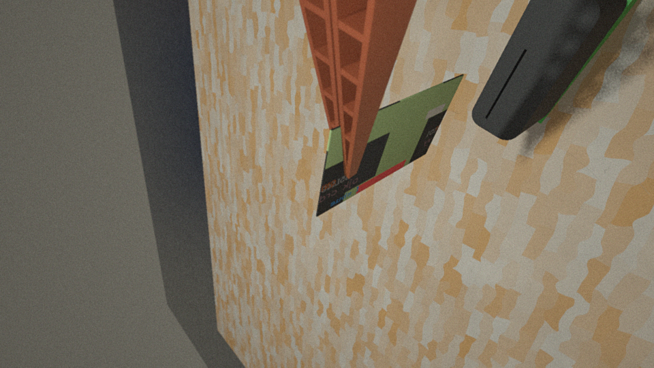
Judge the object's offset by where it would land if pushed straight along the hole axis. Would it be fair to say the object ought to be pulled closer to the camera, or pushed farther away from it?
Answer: pushed
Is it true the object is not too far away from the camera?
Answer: Yes
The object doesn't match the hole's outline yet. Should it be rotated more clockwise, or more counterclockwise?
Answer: It should be rotated more counterclockwise.
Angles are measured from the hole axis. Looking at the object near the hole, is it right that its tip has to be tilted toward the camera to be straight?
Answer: No
